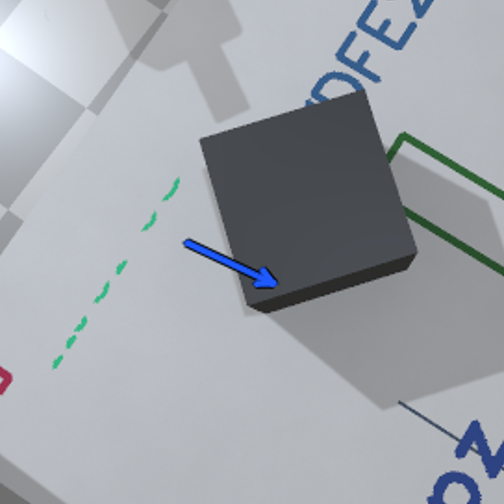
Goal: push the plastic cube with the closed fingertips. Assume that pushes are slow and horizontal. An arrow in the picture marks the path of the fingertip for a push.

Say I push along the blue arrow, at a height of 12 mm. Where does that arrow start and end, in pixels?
From (187, 242) to (273, 283)

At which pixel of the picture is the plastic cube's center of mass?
(311, 209)

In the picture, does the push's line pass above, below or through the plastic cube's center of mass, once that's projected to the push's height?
Below it

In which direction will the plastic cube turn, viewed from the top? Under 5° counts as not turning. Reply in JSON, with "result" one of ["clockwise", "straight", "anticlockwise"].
{"result": "anticlockwise"}
